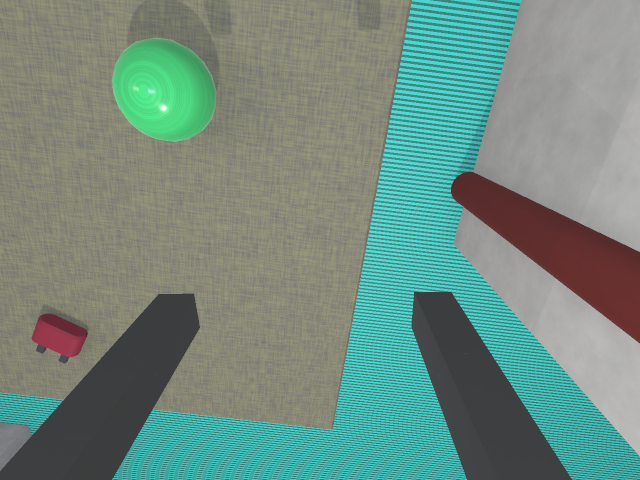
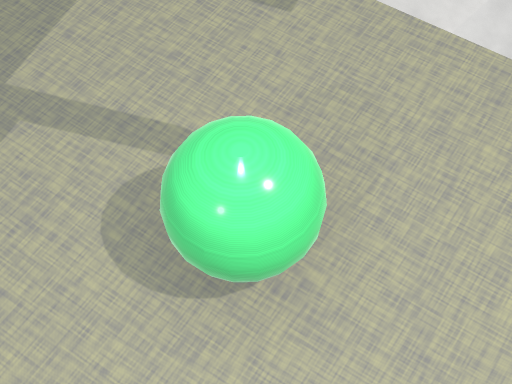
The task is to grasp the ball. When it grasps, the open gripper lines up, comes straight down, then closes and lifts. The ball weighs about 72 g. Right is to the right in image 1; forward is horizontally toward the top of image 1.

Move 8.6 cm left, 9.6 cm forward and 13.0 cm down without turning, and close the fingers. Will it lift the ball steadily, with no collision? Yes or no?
No

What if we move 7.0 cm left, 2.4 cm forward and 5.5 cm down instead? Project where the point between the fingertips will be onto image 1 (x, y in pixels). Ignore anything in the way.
[163, 201]

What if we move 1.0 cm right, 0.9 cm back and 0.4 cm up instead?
[333, 337]

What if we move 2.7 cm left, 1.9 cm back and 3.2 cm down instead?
[250, 305]

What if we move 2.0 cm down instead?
[307, 283]

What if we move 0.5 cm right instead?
[318, 310]

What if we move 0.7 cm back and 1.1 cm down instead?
[306, 310]

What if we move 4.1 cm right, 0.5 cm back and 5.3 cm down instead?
[393, 260]
